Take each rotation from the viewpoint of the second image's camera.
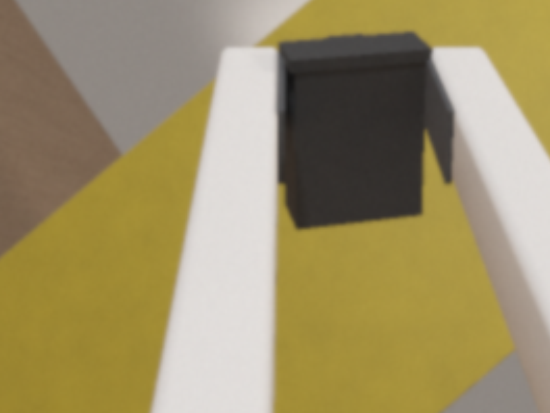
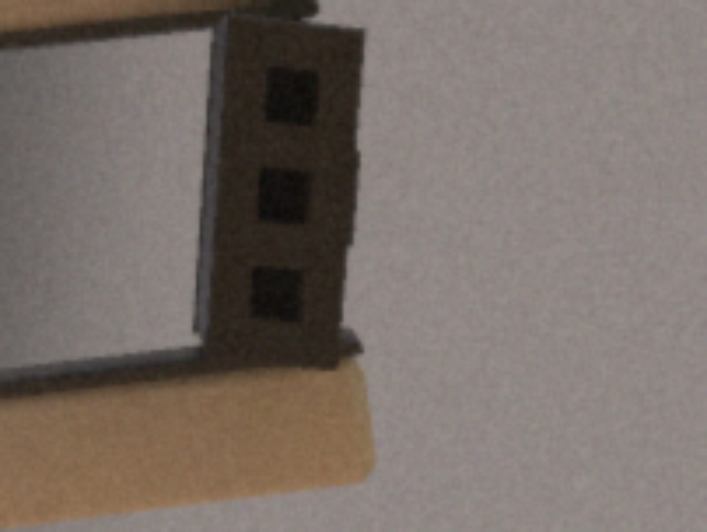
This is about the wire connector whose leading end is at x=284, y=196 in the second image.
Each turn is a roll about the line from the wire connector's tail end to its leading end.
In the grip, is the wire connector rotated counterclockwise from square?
No
